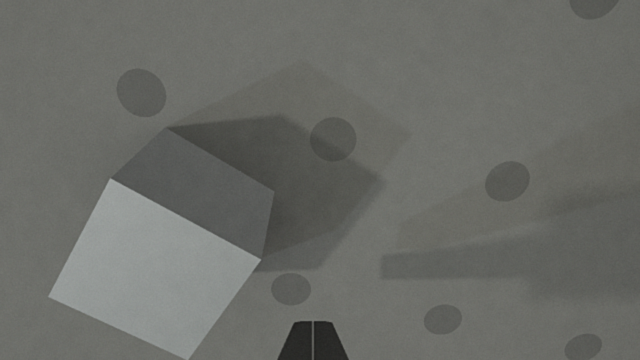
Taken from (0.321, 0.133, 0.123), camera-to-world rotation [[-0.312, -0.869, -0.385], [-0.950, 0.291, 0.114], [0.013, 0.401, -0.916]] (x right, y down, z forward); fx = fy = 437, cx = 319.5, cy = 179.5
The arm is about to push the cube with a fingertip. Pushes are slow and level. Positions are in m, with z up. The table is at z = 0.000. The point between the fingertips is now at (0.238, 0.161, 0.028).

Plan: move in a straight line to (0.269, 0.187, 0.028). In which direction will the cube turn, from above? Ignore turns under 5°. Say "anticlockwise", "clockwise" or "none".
none

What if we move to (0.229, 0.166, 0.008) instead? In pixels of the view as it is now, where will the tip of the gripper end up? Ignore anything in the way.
(307, 310)

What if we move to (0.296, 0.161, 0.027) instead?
(232, 141)

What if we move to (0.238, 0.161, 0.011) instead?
(313, 293)
